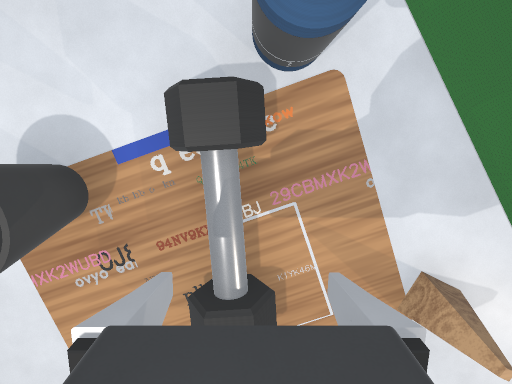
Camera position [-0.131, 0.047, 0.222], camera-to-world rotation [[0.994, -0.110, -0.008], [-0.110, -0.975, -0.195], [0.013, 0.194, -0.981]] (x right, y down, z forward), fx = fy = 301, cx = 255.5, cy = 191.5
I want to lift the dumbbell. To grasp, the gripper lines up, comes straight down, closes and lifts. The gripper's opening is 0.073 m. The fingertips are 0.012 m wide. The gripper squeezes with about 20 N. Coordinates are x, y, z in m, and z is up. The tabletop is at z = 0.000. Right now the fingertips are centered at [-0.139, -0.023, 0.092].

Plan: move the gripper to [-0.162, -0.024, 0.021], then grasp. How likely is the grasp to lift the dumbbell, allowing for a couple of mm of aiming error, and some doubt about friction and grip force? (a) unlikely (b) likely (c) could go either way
c
